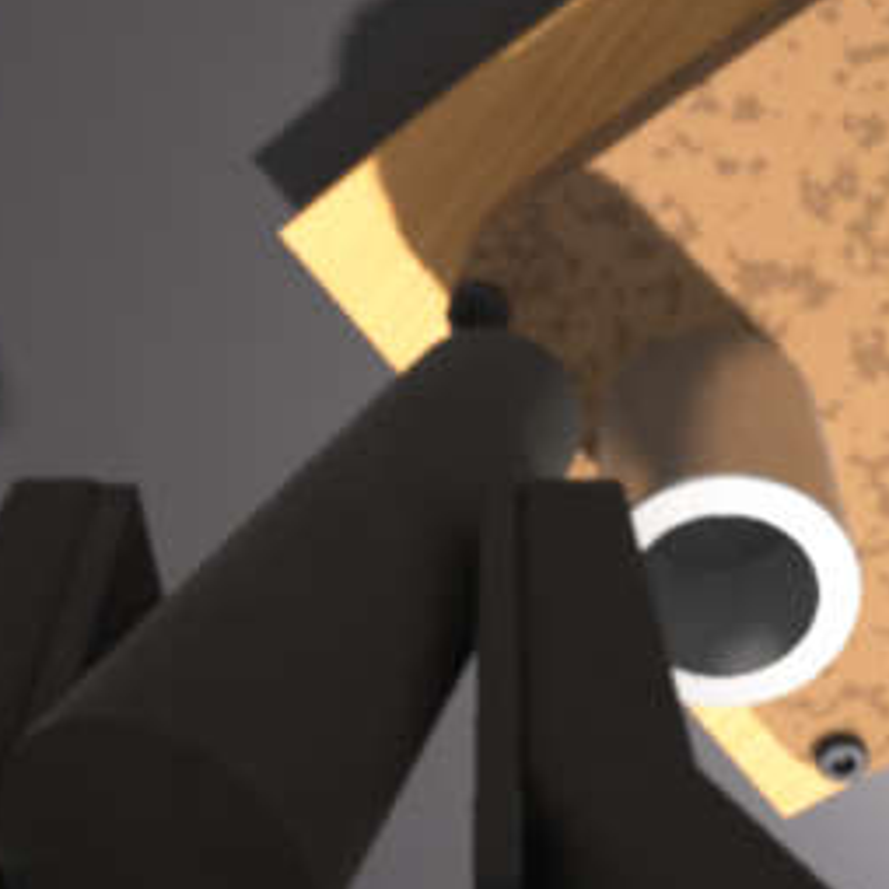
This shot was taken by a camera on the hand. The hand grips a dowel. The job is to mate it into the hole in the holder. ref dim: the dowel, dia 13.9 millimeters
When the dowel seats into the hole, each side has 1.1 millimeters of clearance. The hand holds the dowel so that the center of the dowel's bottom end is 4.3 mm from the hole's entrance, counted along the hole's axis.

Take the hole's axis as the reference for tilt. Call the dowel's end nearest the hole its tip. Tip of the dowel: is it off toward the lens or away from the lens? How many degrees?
Away from the lens, 6°

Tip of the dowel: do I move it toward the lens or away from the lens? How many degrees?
Toward the lens, 6°

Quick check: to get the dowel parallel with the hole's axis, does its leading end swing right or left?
left

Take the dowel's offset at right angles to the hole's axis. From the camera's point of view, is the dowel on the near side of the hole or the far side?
The near side.

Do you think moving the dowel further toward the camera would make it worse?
Yes
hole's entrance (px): [724, 598]
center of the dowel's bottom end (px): [489, 419]
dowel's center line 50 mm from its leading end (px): [190, 818]
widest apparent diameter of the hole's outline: 197 px
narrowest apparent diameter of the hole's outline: 166 px
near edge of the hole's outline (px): [734, 512]
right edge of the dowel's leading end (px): [582, 429]
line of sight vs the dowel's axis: 23°
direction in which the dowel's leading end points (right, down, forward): [0.23, -0.36, 0.90]
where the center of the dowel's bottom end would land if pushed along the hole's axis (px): [495, 396]
